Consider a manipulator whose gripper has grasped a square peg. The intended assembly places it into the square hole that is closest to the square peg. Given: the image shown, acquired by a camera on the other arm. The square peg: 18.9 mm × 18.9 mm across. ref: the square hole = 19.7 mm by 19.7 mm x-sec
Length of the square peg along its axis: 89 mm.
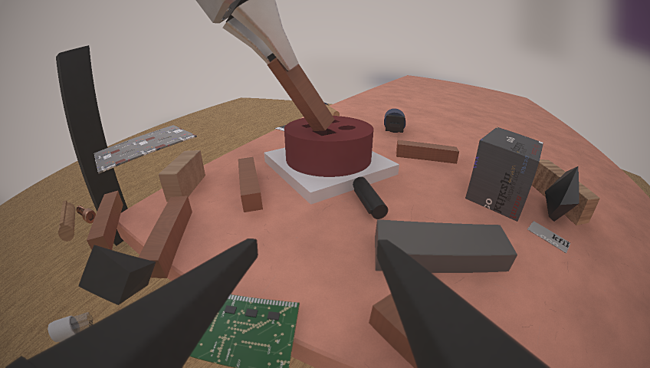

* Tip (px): [324, 125]
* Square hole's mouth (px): [324, 131]
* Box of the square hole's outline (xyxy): [312, 128, 337, 135]
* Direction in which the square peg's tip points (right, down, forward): [0.50, 0.67, 0.55]
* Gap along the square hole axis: 7 mm
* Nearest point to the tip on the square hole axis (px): [324, 125]
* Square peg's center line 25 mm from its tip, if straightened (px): [324, 102]
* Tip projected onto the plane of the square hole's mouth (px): [324, 131]
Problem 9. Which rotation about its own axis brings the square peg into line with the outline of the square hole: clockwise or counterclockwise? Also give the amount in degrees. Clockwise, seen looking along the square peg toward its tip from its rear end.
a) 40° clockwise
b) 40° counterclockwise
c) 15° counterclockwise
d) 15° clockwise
d
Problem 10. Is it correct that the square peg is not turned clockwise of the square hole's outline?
Yes
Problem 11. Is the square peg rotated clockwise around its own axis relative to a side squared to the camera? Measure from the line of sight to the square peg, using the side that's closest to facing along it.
No
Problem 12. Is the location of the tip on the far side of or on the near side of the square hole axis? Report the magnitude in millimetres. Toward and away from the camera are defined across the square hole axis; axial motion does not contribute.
Unclear from this view: somewhere between 7 mm to the near side and 9 mm to the far side. I'd look again from closer, or from another side.
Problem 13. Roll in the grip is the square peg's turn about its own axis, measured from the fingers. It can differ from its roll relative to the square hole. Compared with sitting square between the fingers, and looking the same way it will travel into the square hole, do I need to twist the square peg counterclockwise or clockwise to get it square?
clockwise
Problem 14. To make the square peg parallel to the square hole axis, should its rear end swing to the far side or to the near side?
Far side
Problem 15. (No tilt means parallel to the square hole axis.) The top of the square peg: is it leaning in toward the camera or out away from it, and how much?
In toward the camera, 11 degrees
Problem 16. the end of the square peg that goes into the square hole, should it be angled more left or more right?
left
